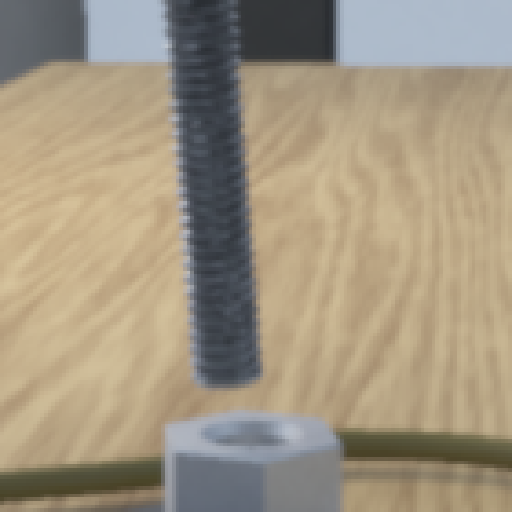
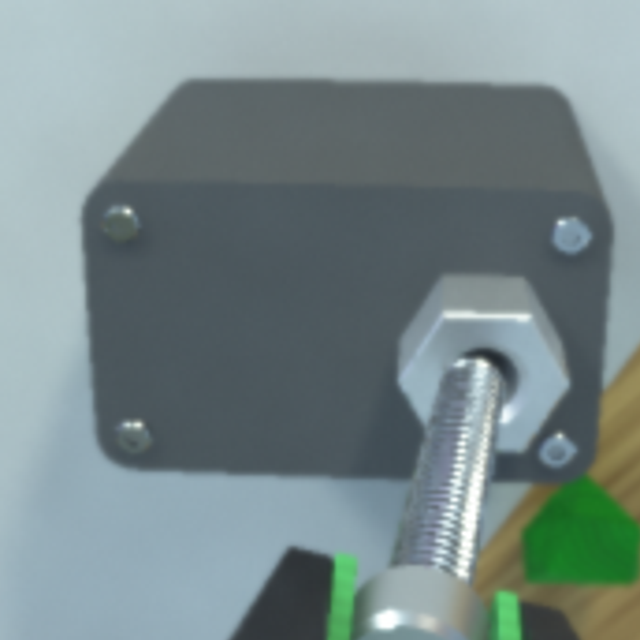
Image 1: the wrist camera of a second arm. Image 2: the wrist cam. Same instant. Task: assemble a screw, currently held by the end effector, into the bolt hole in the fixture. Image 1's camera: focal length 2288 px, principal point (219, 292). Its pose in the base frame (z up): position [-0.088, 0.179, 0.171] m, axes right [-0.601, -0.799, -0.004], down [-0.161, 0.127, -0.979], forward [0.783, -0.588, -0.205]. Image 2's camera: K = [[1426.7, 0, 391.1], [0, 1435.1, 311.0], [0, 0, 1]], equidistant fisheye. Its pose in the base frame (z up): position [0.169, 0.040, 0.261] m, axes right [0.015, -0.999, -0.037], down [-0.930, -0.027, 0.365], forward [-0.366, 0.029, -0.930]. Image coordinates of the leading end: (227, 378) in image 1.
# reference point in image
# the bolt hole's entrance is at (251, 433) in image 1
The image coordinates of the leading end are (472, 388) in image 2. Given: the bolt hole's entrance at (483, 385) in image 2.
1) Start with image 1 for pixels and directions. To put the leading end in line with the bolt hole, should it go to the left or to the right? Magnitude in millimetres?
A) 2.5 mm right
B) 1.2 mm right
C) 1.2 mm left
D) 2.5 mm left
A
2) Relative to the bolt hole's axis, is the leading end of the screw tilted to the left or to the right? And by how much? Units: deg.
right, 4°
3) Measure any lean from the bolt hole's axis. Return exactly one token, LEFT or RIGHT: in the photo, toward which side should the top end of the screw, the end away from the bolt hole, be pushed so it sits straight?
RIGHT
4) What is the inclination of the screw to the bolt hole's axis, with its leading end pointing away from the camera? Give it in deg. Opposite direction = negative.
5
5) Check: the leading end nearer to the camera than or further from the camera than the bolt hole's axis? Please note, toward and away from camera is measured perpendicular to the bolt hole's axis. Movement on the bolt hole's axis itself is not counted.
further
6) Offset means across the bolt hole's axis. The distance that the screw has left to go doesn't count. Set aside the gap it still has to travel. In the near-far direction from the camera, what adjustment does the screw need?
Move it nearer the camera.
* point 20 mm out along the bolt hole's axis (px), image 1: (251, 249)
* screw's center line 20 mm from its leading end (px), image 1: (213, 198)
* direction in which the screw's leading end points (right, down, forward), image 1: [0.07, 0.95, 0.29]
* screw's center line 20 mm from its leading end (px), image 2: (453, 474)
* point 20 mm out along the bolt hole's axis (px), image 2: (487, 463)
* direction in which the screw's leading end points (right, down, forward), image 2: [0.15, -0.39, 0.91]
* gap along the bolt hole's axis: 5.8 mm
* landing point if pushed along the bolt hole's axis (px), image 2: (471, 368)
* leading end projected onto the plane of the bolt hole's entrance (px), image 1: (228, 431)
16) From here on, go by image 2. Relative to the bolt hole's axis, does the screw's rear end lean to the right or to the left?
left
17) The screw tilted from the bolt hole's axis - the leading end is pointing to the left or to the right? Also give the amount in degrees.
right, 7°
